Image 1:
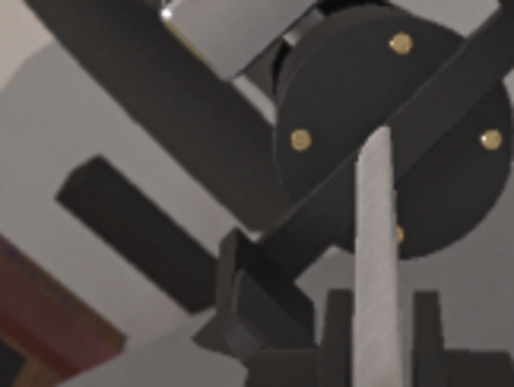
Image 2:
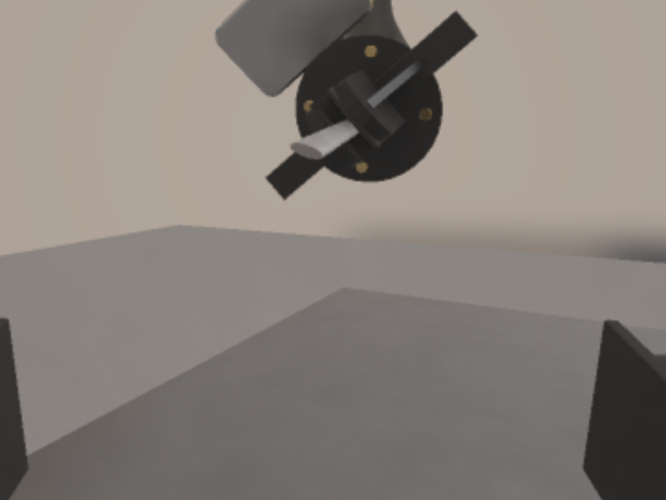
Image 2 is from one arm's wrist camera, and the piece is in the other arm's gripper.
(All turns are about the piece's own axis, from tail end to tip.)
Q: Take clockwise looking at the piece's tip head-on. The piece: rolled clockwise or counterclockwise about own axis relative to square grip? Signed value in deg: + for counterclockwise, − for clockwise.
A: 32
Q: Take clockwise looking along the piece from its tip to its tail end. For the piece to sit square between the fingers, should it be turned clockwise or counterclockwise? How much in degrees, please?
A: clockwise, 32°
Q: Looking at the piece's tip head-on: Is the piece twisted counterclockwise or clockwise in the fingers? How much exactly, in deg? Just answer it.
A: counterclockwise, 32°
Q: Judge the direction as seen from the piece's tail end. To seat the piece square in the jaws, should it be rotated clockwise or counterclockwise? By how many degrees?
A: counterclockwise, 32°
